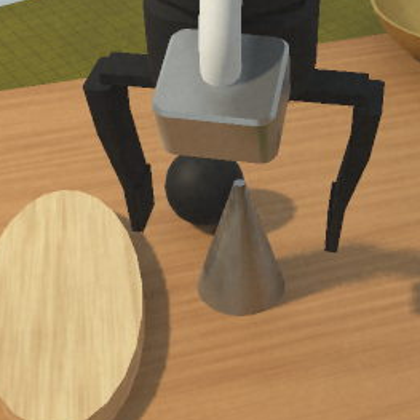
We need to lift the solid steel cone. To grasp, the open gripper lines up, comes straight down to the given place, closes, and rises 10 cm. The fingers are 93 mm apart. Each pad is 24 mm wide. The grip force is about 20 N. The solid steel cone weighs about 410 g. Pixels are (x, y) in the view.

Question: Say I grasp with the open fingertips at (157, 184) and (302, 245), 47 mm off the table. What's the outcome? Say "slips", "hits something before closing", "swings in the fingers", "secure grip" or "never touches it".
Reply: secure grip
